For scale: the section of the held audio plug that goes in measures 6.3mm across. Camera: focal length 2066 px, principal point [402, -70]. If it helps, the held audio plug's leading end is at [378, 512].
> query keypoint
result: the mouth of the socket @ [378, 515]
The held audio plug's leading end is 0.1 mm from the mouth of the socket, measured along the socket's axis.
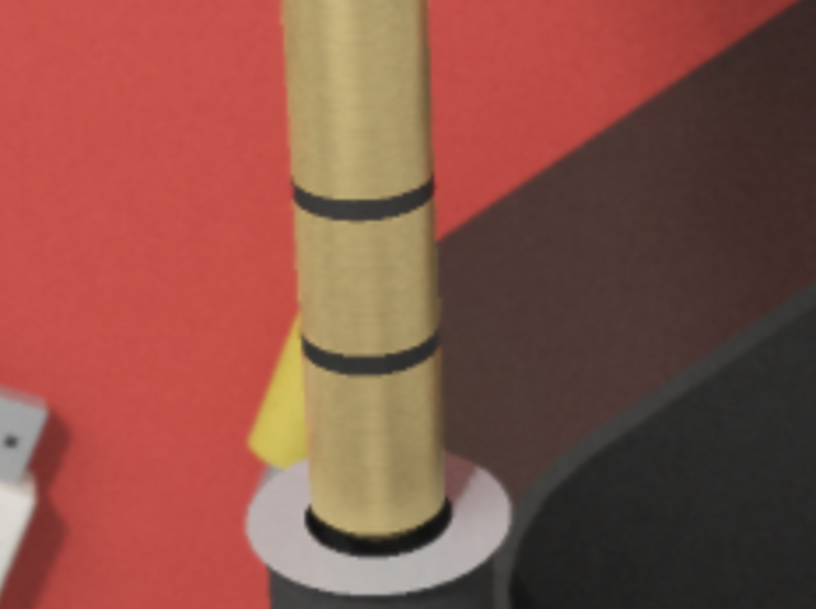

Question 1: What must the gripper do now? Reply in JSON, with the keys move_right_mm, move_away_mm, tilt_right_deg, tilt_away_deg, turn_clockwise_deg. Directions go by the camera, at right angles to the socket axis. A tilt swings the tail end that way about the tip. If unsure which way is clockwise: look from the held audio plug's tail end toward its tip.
{"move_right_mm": 0.0, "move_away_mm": 0.0, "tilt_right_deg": 0, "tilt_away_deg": 0, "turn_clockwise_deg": 0}

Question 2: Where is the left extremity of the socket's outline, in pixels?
[304, 519]

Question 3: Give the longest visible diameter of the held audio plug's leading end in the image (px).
94 px

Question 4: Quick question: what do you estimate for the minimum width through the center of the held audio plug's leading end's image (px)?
53 px

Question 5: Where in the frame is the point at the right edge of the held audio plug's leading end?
[425, 510]

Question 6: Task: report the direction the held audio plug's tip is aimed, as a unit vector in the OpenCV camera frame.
[0.04, 0.95, 0.30]

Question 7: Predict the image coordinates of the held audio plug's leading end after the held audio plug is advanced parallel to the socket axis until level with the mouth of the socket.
[378, 515]

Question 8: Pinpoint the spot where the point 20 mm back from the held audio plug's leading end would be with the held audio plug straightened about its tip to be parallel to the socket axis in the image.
[360, 117]
